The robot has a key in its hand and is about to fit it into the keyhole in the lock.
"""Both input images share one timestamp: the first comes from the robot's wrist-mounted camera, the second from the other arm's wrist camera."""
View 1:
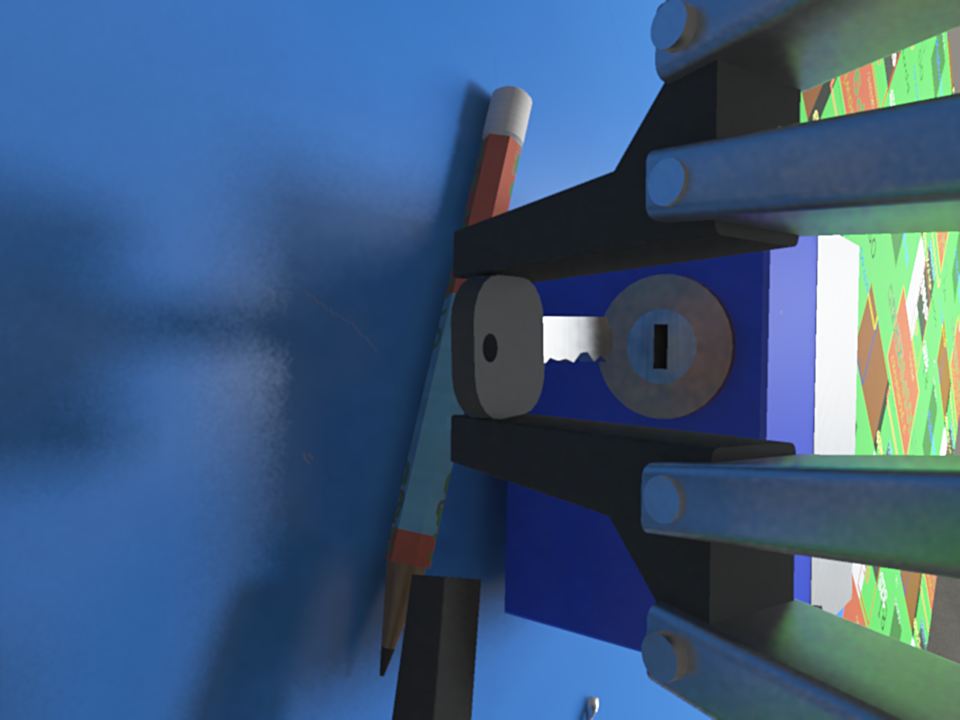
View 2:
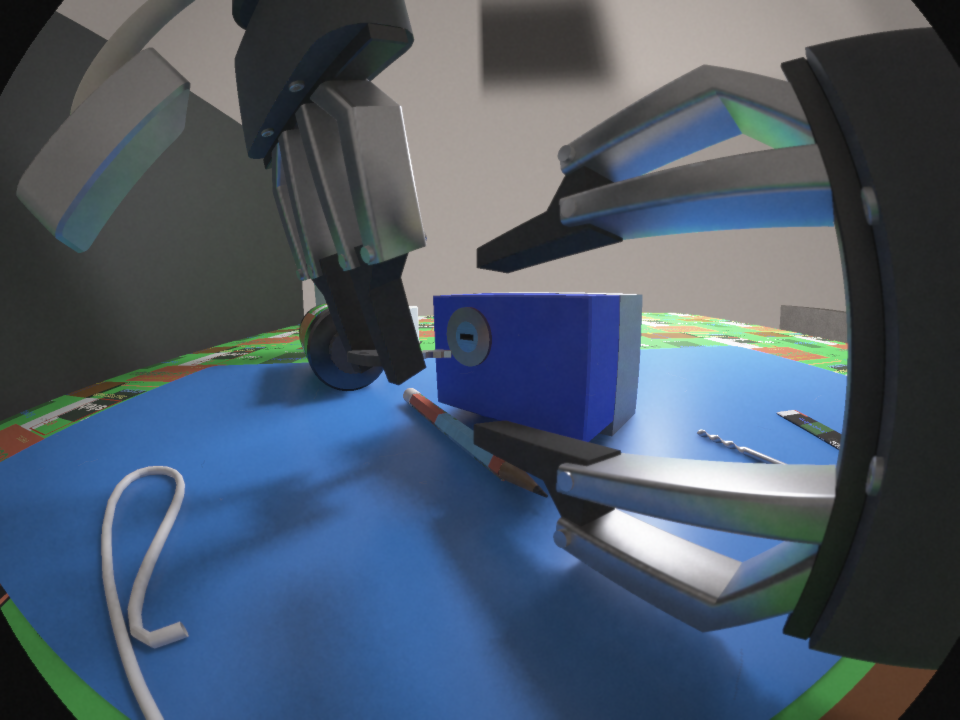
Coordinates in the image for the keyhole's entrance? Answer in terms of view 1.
(660, 346)
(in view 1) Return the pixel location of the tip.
(606, 340)
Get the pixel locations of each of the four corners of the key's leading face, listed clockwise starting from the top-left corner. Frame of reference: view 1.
(599, 333), (612, 333), (612, 346), (599, 346)
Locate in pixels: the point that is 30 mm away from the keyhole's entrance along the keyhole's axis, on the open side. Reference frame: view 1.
(580, 341)
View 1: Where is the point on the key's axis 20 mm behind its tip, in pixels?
(559, 342)
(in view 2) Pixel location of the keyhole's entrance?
(466, 337)
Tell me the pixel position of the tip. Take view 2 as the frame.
(449, 353)
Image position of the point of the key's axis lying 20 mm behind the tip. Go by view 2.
(415, 355)
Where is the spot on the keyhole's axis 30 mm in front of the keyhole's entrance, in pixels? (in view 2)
(415, 345)
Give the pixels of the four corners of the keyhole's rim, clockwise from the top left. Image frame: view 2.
(460, 333), (473, 334), (473, 340), (460, 339)
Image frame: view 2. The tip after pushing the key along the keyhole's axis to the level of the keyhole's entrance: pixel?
(465, 349)
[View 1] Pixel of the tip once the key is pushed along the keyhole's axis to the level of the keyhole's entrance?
(632, 341)
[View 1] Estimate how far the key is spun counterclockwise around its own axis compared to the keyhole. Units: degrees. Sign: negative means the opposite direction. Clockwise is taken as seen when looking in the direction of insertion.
0
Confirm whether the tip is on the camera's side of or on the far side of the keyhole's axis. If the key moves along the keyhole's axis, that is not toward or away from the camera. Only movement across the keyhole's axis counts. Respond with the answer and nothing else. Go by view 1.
Far side
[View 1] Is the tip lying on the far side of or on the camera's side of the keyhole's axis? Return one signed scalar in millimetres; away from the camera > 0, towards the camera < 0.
6.2
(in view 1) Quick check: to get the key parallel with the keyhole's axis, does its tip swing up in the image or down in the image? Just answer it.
Down
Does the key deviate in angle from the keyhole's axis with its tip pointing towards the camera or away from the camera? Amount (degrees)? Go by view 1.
7° away
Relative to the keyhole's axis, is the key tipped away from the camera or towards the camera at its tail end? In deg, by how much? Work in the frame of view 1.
7° towards
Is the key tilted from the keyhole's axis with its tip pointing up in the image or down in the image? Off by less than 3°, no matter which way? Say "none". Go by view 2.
Down
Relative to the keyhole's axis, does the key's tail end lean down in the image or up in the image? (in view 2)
Up
